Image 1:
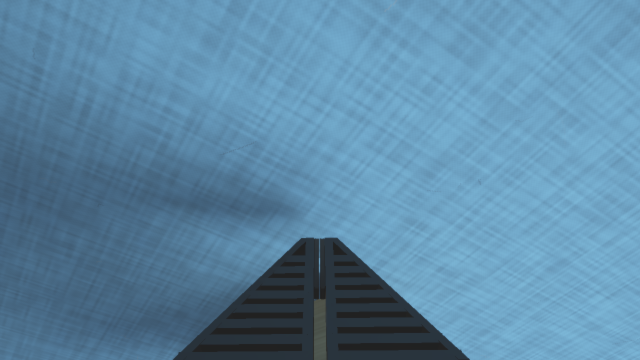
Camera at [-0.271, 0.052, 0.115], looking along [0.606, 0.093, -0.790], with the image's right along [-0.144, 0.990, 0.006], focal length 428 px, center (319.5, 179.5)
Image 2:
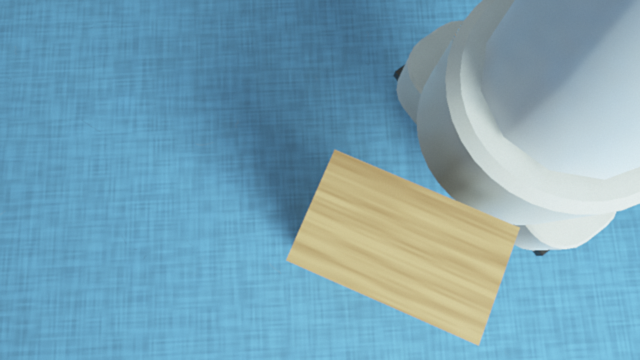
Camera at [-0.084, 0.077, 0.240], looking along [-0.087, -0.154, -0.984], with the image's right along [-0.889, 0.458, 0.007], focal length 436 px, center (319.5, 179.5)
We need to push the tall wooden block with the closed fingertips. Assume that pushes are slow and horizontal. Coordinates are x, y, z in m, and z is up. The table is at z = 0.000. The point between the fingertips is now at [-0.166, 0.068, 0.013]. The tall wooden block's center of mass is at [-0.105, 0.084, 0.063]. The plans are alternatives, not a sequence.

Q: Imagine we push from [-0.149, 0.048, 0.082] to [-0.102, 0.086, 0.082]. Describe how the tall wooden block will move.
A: It starts to tip over.

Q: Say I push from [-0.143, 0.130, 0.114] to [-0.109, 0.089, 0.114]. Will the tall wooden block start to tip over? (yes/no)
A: yes
